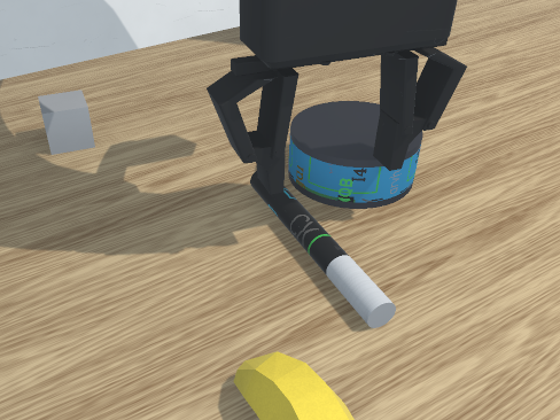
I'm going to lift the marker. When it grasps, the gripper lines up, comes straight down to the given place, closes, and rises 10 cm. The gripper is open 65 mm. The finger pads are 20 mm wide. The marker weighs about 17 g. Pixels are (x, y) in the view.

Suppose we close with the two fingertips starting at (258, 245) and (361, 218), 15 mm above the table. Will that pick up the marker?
No
